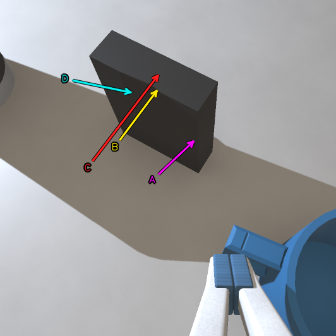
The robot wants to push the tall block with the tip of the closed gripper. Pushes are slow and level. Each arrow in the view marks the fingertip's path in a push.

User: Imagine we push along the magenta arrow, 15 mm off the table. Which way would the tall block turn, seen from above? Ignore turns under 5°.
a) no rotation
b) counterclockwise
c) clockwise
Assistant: b
